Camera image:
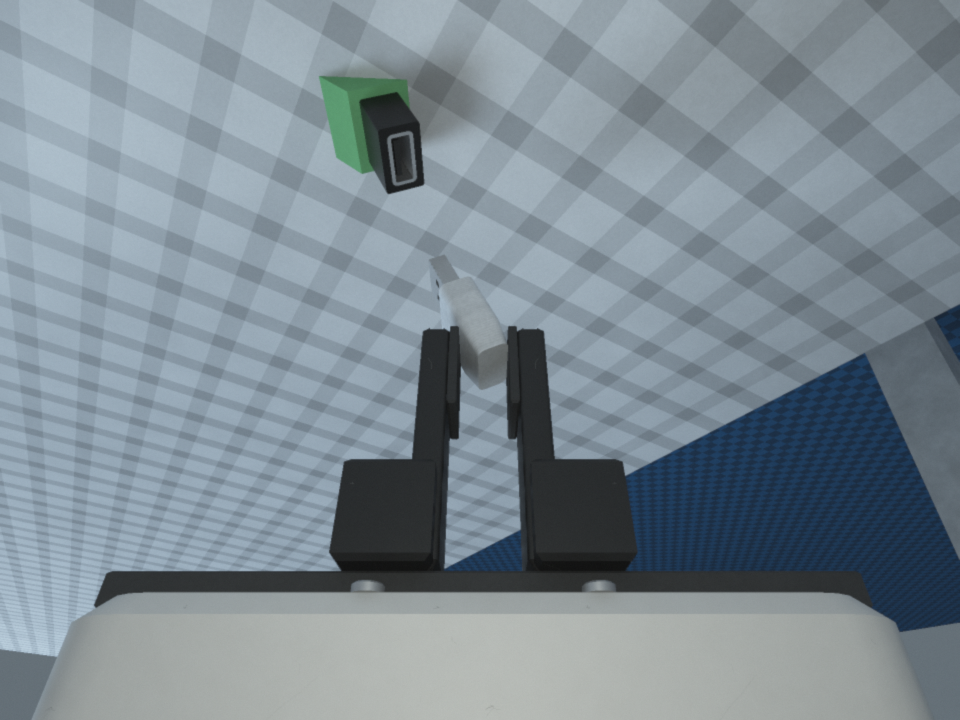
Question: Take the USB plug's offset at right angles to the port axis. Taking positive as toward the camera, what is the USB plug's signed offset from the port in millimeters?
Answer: -19.6 mm
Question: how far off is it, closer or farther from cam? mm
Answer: farther, 19.6 mm
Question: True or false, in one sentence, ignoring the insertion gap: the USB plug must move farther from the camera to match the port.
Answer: False, it must not move farther from the camera.
